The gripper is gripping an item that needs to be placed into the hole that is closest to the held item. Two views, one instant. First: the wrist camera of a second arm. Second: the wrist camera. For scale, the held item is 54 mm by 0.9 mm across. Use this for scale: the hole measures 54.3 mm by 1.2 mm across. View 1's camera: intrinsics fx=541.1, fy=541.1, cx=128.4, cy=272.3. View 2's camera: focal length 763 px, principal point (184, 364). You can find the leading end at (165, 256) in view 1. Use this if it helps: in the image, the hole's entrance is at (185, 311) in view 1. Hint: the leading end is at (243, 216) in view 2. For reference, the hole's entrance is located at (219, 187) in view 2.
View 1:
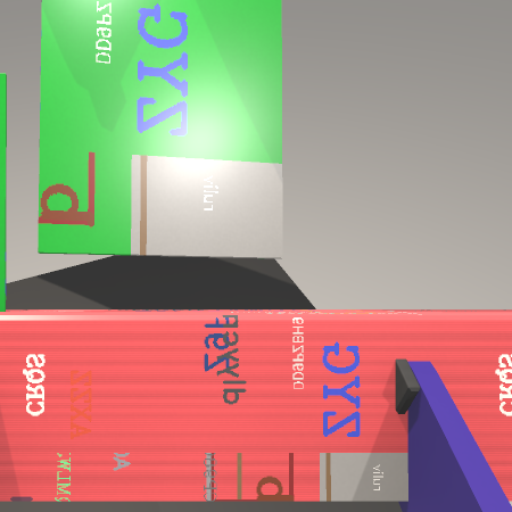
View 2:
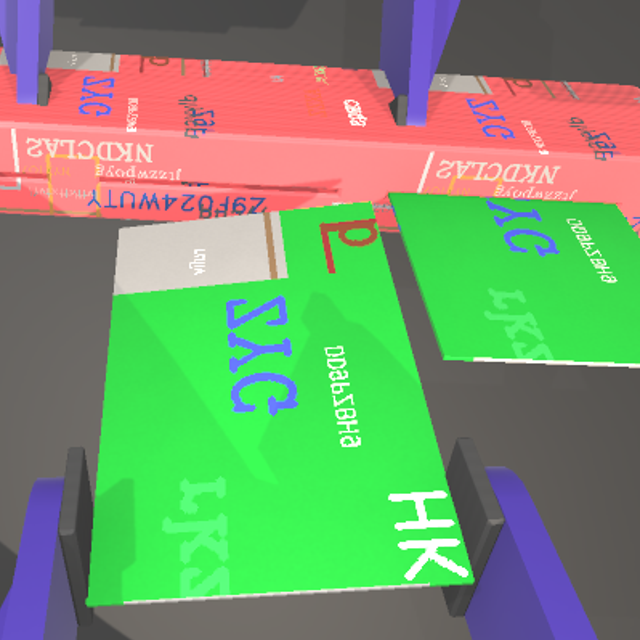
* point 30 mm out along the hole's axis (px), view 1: (185, 172)
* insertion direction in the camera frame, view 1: [0.00, 1.00, -0.02]
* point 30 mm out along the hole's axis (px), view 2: (226, 272)
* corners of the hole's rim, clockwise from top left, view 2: (103, 179), (334, 190), (333, 195), (104, 183)
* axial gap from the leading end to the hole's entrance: 12 mm
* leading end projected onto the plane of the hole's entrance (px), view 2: (239, 184)
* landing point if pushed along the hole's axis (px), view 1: (165, 311)
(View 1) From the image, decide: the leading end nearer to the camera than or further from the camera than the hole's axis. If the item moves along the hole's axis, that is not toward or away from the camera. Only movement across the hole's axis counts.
nearer
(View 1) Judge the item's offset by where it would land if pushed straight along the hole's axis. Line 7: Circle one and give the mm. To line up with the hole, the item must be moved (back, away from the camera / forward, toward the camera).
Back, away from the camera, 1 mm
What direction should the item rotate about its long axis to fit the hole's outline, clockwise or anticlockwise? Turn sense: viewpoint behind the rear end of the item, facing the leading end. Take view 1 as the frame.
clockwise
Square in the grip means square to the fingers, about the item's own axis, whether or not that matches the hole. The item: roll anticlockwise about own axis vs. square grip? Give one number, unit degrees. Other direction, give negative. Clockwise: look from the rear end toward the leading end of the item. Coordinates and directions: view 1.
7
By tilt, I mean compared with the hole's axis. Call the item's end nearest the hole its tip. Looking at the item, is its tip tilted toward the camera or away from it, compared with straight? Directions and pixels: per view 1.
toward
